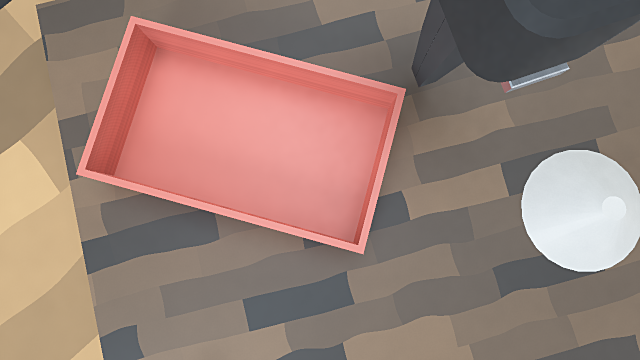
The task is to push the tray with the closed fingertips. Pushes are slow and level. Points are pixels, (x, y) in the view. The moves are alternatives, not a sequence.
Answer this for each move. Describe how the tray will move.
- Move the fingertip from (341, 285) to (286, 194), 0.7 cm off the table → It slides, and turns counterclockwise by about 15° (seen from above).
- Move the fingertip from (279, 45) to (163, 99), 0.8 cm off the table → It slides, and turns counterclockwise by about 25° (seen from above).
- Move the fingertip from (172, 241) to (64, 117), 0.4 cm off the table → It slides, and turns clockwise by about 10° (seen from above).
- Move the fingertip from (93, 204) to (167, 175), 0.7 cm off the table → It slides, and turns clockwise by about 10° (seen from above).
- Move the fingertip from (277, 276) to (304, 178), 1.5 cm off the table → It slides, and turns counterclockwise by about 20° (seen from above).
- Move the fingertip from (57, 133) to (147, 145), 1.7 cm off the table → It slides along with almost no turn.
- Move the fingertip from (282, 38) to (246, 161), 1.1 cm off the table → It slides along with almost no turn.
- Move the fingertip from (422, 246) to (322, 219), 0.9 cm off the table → It slides, and turns clockwise by about 10° (seen from above).
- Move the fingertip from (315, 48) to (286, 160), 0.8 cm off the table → It slides, and turns clockwise by about 30° (seen from above).
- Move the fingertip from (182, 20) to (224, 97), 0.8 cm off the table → It slides, and turns counterclockwise by about 15° (seen from above).
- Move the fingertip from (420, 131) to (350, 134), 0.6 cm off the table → It slides along with almost no turn.
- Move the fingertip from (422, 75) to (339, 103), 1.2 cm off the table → It slides, and turns clockwise by about 10° (seen from above).
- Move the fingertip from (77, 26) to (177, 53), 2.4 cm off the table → It slides, and turns clockwise by about 10° (seen from above).
